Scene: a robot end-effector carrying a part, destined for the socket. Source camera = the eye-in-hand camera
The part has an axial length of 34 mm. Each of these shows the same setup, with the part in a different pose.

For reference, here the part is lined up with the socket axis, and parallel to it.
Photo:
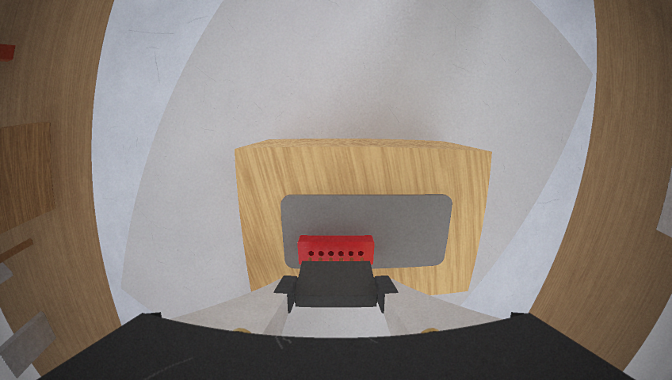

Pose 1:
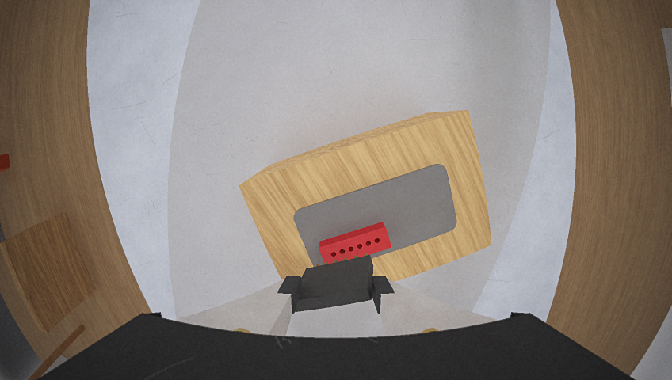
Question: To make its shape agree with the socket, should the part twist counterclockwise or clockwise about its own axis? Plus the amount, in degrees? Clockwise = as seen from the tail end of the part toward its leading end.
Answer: 1° counterclockwise
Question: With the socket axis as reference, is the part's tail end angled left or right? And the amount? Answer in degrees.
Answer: 9° left
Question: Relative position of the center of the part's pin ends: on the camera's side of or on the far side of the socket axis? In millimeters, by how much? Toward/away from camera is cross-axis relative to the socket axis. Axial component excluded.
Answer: 3 mm to the camera's side
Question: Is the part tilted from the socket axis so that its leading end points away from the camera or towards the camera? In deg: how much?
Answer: 2° away
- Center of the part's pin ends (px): (341, 260)
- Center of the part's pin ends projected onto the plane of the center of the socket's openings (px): (340, 244)

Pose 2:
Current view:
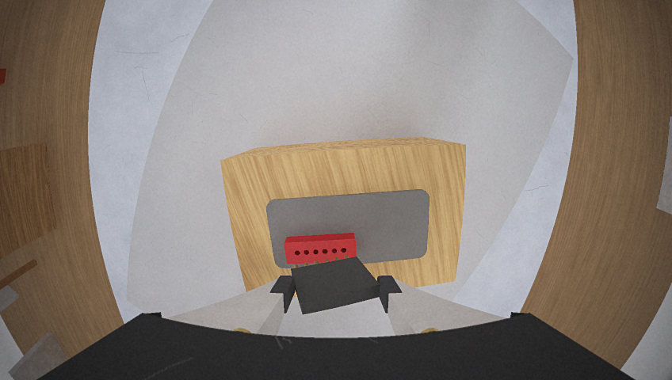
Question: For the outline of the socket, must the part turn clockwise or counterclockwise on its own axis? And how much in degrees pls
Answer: 0°
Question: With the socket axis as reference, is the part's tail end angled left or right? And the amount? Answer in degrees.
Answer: 15° right
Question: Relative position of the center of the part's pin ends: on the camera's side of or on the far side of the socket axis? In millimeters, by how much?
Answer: 3 mm to the camera's side
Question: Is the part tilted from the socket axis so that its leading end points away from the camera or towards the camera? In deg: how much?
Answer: 3° away
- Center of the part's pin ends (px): (321, 261)
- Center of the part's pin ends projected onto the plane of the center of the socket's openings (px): (322, 247)

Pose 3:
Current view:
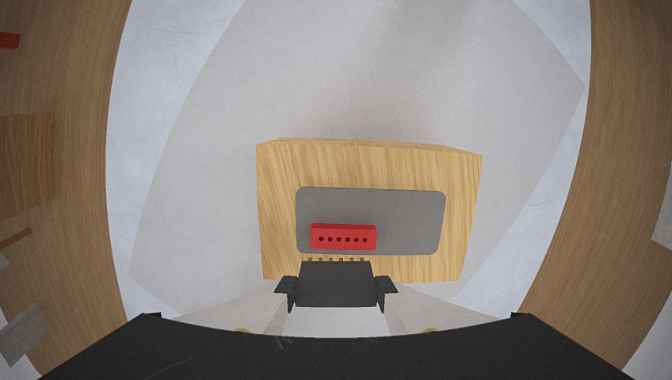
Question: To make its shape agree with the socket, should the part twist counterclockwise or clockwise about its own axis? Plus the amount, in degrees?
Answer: 2° clockwise
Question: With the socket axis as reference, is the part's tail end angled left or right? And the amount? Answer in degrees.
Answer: 0°
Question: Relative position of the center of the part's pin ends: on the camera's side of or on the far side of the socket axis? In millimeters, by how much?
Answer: 2 mm to the camera's side
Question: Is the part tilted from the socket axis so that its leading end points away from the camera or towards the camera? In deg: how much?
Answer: 0°
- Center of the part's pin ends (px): (335, 259)
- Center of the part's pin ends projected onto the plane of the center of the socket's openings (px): (335, 237)

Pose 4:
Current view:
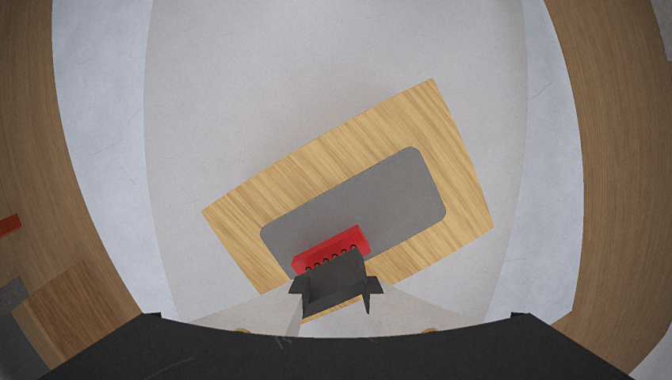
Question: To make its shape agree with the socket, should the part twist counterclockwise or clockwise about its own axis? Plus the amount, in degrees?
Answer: 0°
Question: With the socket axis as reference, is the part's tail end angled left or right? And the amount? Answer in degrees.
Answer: 0°
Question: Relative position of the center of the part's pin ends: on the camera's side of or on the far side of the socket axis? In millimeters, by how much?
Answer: 0 mm
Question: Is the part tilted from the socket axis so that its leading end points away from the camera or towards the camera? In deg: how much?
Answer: 0°
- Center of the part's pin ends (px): (330, 259)
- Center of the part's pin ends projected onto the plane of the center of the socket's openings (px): (330, 259)

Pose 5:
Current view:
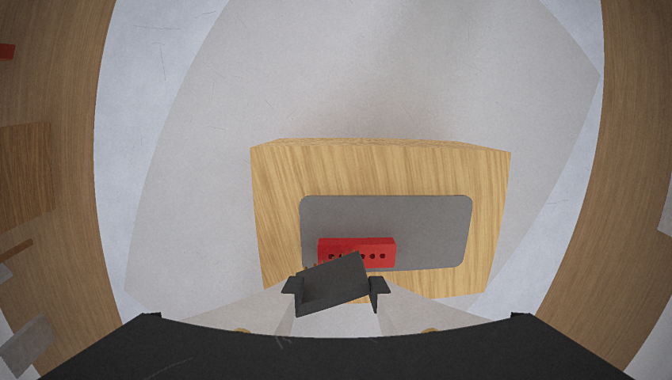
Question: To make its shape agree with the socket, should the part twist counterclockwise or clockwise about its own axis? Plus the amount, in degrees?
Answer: 22° clockwise
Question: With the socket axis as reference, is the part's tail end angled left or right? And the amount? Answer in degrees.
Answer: 2° right
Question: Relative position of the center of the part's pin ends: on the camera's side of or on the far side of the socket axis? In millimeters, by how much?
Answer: 0 mm
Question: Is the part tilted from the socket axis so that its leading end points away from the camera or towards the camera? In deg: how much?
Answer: 1° away
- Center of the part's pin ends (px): (329, 259)
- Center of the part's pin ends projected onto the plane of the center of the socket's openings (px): (329, 259)

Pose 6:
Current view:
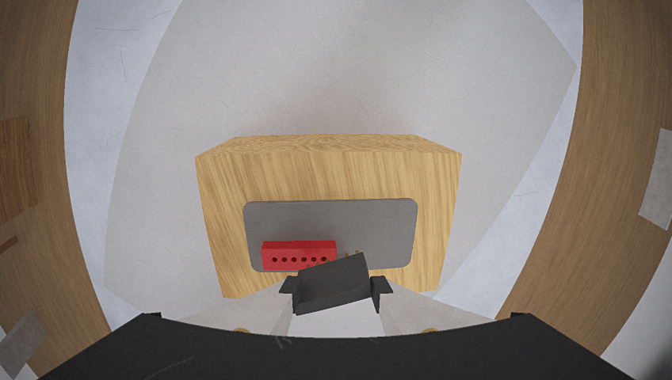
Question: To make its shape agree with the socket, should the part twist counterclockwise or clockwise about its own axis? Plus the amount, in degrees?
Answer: 19° clockwise
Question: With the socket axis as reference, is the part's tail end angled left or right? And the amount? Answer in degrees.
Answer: 4° left
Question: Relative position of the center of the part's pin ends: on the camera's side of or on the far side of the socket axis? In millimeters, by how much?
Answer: 4 mm to the camera's side
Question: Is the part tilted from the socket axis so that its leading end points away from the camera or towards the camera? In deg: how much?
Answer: 5° away
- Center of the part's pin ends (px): (332, 259)
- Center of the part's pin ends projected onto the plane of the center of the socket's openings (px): (331, 253)

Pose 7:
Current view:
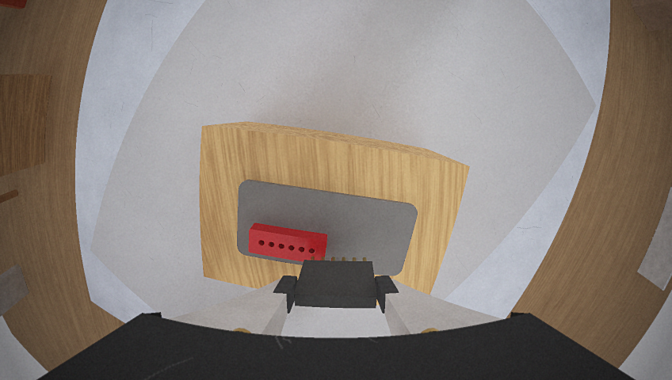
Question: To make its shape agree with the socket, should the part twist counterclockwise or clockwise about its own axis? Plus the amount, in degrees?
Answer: 9° clockwise
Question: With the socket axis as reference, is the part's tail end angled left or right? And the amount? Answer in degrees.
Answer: 2° left
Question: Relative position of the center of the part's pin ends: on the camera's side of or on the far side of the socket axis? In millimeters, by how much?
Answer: 0 mm
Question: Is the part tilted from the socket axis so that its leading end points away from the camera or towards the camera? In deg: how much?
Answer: 0°
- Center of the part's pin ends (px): (338, 258)
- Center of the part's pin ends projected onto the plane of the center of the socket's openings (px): (338, 257)
